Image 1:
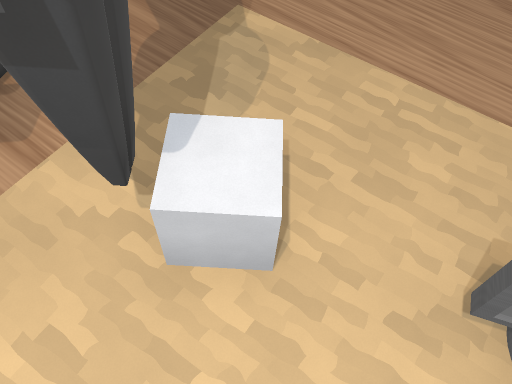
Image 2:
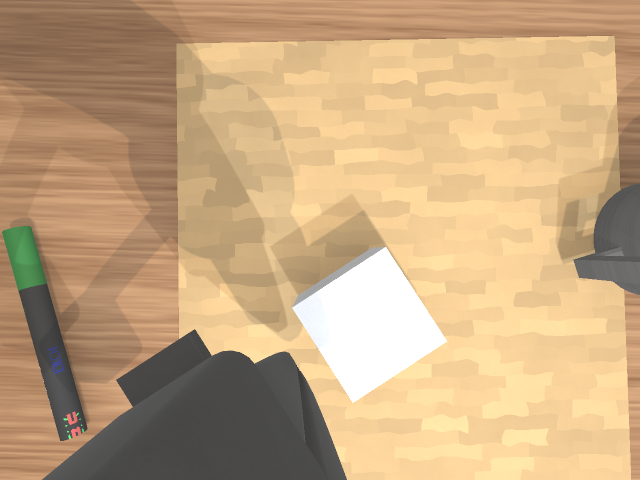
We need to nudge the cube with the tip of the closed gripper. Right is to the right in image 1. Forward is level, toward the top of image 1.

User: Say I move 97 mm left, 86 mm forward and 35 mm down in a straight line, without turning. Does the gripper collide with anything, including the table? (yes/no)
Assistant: no
